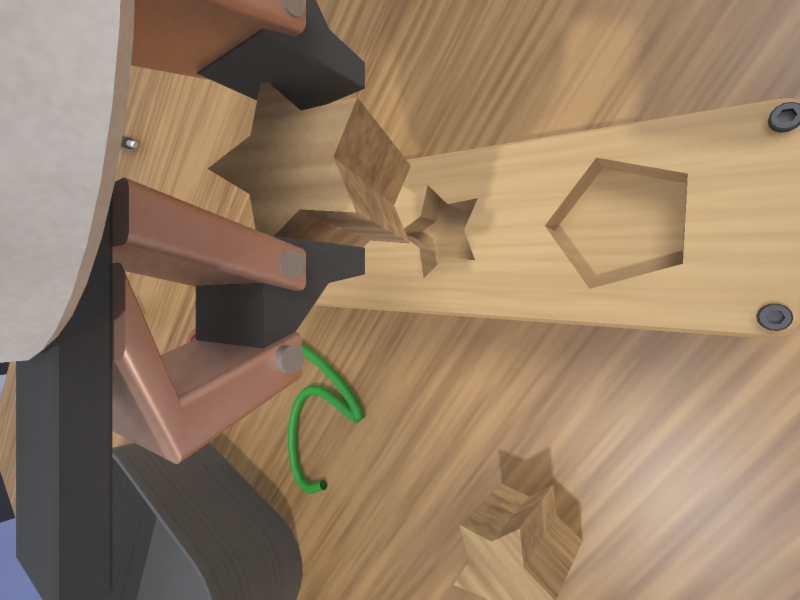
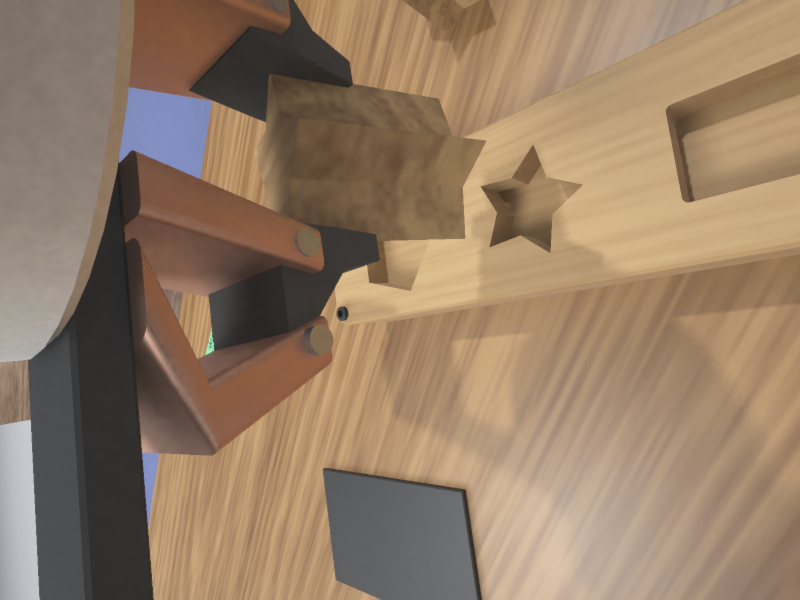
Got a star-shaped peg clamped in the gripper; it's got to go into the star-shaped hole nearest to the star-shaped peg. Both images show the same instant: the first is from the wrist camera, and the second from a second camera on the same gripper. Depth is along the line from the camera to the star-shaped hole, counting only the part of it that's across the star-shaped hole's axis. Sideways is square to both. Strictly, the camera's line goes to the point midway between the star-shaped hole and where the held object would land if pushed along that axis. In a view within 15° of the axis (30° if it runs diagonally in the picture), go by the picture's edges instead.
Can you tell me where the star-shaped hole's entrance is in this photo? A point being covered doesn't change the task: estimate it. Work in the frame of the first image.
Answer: (438, 231)
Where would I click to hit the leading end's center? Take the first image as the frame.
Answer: (360, 207)
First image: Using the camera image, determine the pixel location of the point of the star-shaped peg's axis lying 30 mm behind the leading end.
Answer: (309, 175)
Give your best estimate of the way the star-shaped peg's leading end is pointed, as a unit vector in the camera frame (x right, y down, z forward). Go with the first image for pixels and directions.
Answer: [0.27, 0.02, 0.96]
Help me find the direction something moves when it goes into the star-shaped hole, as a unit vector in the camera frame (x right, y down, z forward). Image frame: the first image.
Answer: [0.56, 0.01, 0.83]
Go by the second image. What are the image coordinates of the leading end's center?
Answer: (438, 177)
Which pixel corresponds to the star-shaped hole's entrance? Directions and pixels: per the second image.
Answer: (524, 203)
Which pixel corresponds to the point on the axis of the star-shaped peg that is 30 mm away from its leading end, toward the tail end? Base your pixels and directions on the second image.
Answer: (320, 170)
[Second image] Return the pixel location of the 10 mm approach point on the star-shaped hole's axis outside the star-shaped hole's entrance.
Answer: (509, 198)
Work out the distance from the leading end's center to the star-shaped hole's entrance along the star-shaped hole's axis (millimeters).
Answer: 45.6 mm
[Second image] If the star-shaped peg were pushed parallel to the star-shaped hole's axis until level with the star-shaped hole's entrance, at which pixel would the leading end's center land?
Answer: (524, 204)
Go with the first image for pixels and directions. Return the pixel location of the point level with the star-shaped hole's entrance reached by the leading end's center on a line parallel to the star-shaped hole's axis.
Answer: (439, 230)
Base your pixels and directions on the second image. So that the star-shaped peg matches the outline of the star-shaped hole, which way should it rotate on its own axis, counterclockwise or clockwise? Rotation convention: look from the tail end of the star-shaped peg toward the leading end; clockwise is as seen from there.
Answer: Clockwise
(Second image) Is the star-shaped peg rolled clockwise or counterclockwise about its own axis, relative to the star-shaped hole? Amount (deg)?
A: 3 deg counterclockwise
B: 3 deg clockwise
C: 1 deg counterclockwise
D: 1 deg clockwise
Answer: A
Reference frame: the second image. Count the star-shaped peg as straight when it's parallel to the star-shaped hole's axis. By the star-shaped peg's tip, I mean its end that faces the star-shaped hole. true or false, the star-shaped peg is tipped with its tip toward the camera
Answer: true
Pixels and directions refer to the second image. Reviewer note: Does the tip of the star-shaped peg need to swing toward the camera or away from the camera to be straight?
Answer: The tip needs to swing 15° away from the camera.
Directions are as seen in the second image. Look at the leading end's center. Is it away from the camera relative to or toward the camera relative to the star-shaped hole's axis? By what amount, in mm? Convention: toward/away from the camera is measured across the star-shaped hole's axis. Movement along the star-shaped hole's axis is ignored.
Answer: Toward, 0.1 mm
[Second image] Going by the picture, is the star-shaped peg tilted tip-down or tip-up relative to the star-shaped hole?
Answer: tip-up
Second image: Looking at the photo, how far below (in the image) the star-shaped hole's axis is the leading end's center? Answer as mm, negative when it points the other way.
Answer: +0.2
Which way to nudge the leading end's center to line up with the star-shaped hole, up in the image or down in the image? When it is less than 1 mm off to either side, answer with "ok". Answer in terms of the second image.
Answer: ok
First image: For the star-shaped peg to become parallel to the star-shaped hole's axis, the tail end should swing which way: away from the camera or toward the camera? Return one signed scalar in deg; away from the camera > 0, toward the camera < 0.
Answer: +17
